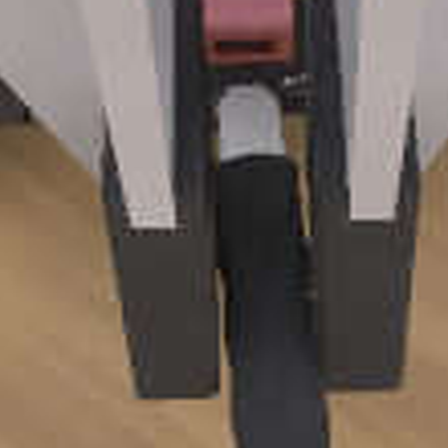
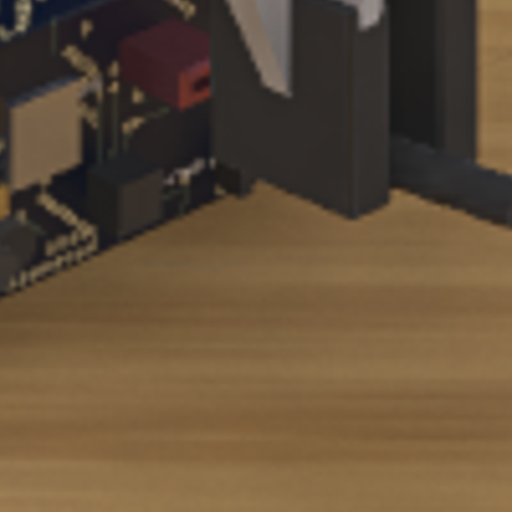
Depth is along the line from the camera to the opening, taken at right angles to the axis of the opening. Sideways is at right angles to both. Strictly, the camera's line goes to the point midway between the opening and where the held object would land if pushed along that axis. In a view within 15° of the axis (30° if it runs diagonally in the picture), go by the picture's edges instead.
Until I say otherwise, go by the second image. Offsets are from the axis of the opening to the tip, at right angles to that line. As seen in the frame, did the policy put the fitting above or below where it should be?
Below

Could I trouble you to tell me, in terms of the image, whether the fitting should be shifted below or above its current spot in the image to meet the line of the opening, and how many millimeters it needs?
Above, 1.3 mm

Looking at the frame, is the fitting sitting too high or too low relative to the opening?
Too low

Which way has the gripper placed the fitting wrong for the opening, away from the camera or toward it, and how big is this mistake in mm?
Away from the camera, 1.0 mm.

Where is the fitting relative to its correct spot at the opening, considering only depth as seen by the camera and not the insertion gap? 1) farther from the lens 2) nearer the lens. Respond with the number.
1

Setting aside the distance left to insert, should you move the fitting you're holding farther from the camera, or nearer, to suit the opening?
Nearer

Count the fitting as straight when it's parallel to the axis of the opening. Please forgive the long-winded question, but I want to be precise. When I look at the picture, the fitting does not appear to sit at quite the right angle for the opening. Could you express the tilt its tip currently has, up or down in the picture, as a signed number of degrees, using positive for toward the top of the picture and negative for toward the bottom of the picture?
-7°

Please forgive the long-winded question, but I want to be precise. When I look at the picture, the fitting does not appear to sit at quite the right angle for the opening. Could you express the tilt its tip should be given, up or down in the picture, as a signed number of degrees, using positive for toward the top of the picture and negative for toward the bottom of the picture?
+7°

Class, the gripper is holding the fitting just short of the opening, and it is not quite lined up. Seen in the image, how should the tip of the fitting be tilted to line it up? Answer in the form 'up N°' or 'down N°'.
up 7°
